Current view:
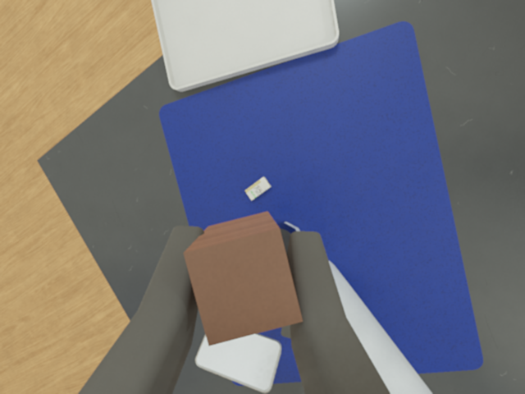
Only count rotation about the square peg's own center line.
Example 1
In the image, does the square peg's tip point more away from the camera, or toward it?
away

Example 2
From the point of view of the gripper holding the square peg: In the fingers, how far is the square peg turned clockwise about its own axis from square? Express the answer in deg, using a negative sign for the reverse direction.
-16.9

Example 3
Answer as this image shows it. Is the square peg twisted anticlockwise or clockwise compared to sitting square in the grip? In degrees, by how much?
anticlockwise, 16.9°
